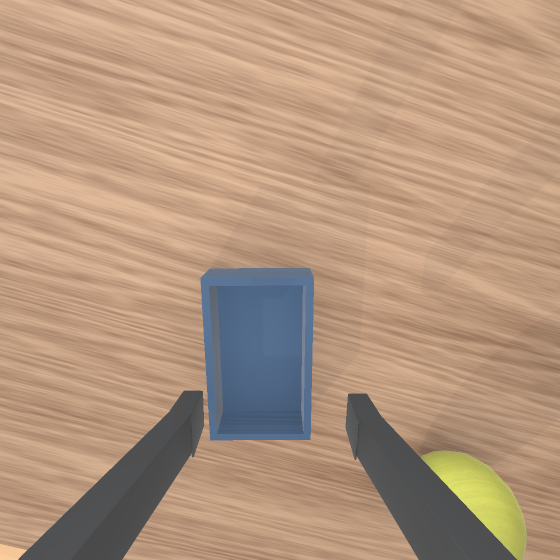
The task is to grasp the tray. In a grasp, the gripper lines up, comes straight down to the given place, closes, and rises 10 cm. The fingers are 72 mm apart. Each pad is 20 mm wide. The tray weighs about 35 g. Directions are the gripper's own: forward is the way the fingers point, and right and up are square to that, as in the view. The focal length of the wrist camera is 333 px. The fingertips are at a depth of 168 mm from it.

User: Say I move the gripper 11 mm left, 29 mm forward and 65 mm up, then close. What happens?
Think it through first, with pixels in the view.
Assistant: Open fingertips: (192, 269) and (324, 272)
Their height above the table: 6 mm
Way in: clear.
The fingers overlap it by 18 mm from their tips.
Width at the pads: 55 mm
Once gripped, the pads press on it head-on.
Weight: about 35 g
Center of mass: (260, 351), 44 mm horizontally from the middle of where it's gripped
The pads can hold that.
Answer: It's held firmly, and lifts cleanly.
